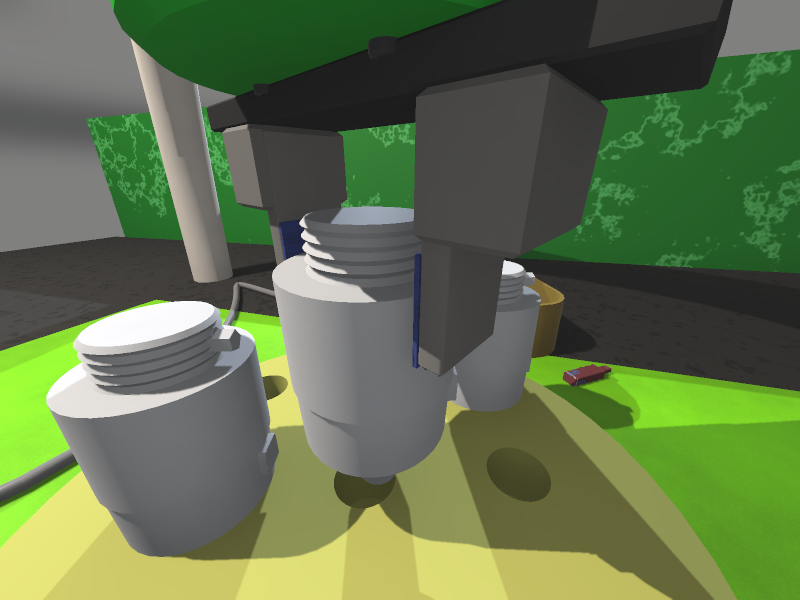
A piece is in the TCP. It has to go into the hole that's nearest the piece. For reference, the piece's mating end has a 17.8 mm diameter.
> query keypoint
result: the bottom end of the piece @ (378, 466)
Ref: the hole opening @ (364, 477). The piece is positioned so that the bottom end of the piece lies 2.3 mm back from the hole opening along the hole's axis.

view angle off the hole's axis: 39°
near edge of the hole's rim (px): (365, 508)
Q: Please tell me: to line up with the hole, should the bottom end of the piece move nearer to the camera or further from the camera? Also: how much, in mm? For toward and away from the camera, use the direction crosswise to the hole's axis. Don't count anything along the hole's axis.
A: 1.6 mm nearer
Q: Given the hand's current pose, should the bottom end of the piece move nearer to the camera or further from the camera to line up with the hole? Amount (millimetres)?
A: 1.6 mm nearer
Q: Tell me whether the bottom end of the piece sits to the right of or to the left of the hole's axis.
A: right
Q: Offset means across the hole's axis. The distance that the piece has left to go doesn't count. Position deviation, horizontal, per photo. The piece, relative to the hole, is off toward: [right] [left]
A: Right
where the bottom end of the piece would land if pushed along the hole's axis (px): (378, 471)
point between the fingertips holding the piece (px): (373, 314)
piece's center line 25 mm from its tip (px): (376, 409)
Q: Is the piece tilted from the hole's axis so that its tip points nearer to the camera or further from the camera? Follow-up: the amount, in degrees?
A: 3° further
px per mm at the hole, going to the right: 3.1
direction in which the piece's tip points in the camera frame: [0.00, 0.91, 0.41]
